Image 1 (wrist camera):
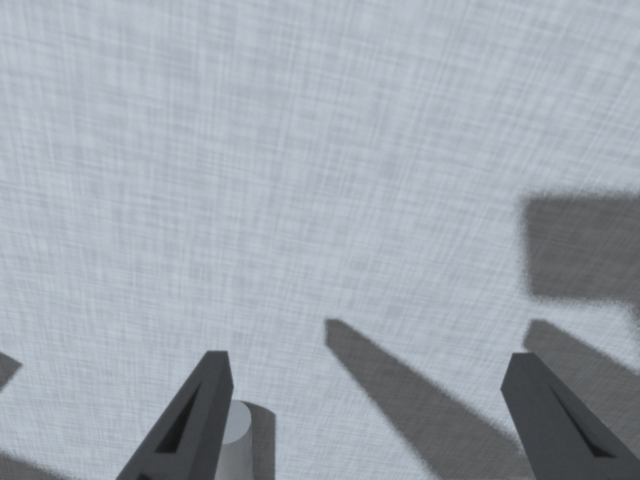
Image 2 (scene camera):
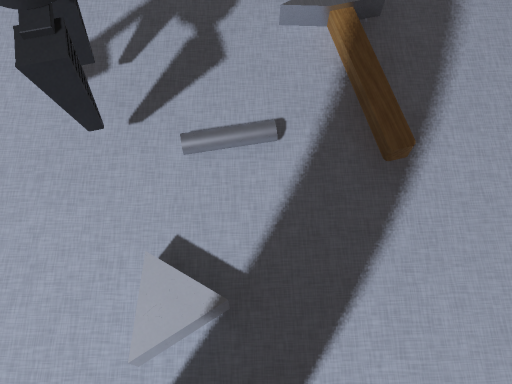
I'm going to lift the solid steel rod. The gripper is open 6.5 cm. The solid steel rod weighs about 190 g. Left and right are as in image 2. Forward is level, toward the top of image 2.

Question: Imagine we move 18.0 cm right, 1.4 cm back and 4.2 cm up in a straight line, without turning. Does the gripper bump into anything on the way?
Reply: No.
